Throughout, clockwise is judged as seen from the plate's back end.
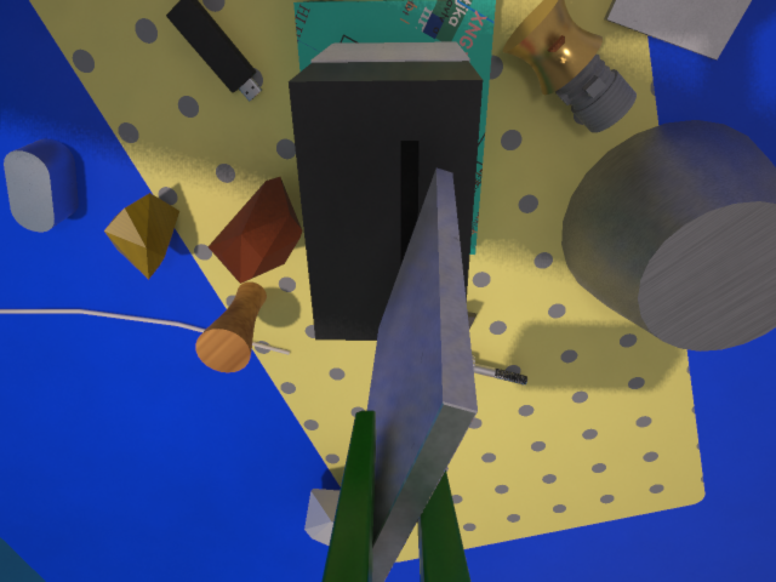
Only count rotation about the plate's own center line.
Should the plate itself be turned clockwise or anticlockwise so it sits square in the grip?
Anticlockwise
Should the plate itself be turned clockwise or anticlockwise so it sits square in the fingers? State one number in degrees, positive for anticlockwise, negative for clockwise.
17
